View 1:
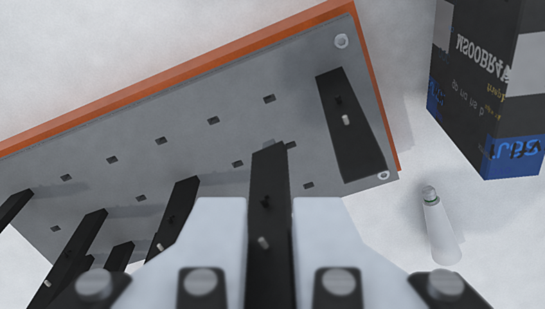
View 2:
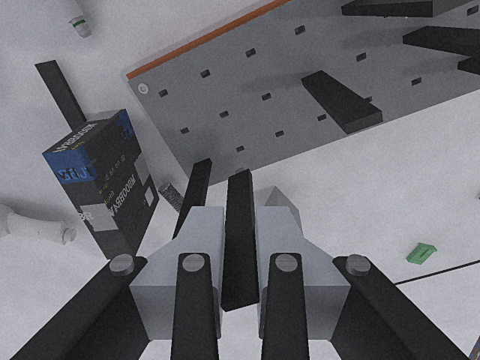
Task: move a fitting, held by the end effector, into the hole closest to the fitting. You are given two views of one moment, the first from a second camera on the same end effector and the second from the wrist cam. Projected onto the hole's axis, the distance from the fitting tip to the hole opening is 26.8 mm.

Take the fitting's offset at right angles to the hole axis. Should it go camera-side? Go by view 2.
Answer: No.
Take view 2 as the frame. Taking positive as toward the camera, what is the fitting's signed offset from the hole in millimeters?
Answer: +2.7 mm
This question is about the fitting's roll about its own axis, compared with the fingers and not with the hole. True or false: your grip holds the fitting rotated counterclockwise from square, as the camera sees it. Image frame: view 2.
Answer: True
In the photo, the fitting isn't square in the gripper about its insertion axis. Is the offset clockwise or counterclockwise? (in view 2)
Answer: Counterclockwise
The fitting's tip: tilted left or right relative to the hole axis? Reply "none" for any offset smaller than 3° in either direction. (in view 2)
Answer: none
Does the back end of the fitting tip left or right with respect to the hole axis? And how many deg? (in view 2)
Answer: 0°
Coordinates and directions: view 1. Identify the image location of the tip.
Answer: (269, 143)
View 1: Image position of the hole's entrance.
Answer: (269, 98)
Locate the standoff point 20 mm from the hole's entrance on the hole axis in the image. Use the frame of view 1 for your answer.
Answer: (269, 124)
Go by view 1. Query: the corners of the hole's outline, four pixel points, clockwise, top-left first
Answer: (262, 97), (273, 93), (276, 99), (265, 104)
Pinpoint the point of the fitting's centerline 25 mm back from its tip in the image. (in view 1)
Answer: (269, 195)
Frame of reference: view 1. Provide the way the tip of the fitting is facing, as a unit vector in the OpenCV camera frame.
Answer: [0.00, -0.54, 0.84]
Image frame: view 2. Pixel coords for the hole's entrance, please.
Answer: (240, 148)
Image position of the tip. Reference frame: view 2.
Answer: (240, 170)
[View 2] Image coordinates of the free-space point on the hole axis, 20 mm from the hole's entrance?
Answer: (240, 167)
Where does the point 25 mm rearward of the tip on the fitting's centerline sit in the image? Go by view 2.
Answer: (240, 205)
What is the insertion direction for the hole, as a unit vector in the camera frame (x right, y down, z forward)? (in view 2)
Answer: [-0.01, -0.55, 0.84]
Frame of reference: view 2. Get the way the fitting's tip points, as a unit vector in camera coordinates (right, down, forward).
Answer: [0.00, -0.54, 0.84]
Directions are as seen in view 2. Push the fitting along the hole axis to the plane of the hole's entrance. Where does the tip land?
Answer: (239, 144)
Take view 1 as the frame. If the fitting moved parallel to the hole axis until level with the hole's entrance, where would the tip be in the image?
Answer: (270, 105)
